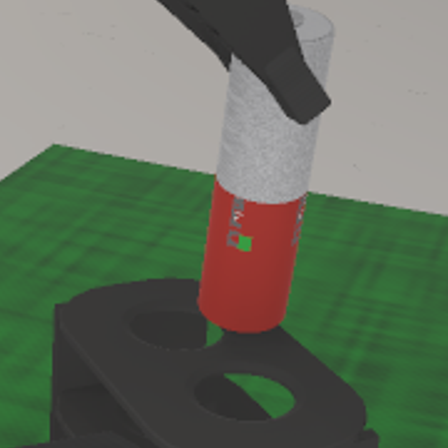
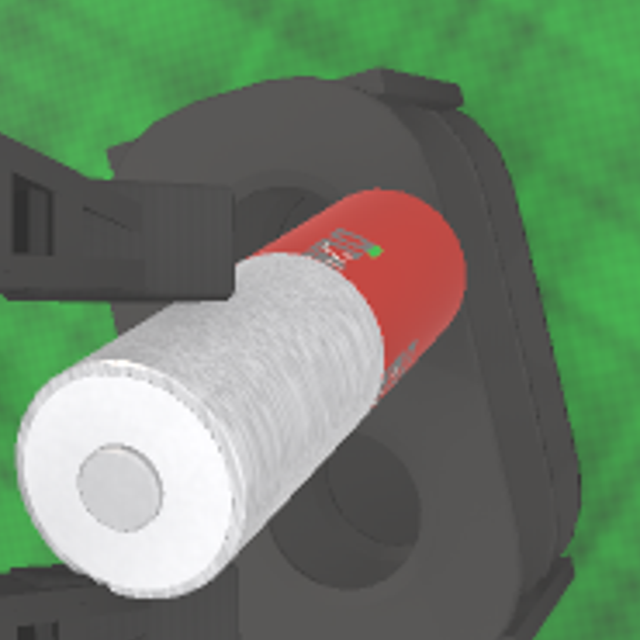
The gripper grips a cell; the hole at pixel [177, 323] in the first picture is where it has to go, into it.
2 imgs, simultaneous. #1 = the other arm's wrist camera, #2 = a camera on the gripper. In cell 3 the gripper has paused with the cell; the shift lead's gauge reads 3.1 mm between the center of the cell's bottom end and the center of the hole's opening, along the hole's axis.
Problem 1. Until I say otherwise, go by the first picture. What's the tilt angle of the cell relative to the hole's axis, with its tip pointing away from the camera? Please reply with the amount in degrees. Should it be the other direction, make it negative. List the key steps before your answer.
Tip at (241, 307)
30 mm back along its center line: (261, 184)
If it were straight, that would be at (254, 172)
The difference has a component of 8.8 px towards the camera
At about 1.8 px/mm, that's 8.8 / 1.8 = 4.9 mm
Its rear end leans asin(4.9 / 30) = 9° that way, so its tip points away from the camera
=> 9

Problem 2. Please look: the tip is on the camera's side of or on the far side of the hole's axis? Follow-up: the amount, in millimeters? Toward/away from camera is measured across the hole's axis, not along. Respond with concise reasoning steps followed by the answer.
The first picture: tip at (241, 307), hole at (177, 323)
The second picture: tip at (385, 270), hole at (280, 269)
Let g be the gap along the axis, d the offset away from the first picture's camera, and s the offset to the right in the first picture
s ≈ 12.9 mm
In the first picture it looks 4.4 mm out along the axis: 0.89 g + 0.46 d - 0.01 s = 4.4
In the second picture it looks 2.2 mm across the axis (down is positive): -0.9 d + 0.44 s = 2.2
Solving: g = 3.1 mm, d = 3.9 mm
=> far side, 3.9 mm

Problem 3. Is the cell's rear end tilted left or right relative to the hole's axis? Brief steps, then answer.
Tip at (241, 307)
30 mm back along its center line: (261, 184)
If it were straight, that would be at (254, 172)
The difference has a component of 7.3 px right
At about 5.07 px/mm, that's 7.3 / 5.07 = 1.4 mm
Its rear end leans asin(1.4 / 30) = 3° that way, so its tip points left
=> right
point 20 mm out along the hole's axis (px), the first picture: (184, 235)
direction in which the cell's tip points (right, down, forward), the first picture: [-0.10, 0.92, 0.37]
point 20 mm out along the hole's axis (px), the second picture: (211, 281)
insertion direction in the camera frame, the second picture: [0.37, -0.08, 0.92]
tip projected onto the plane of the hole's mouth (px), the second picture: (393, 268)
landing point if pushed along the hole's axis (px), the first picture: (240, 320)

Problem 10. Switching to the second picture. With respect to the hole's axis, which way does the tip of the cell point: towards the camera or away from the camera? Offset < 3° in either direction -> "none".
none

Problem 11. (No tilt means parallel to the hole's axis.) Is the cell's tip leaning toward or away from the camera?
It's leaning toward the camera.
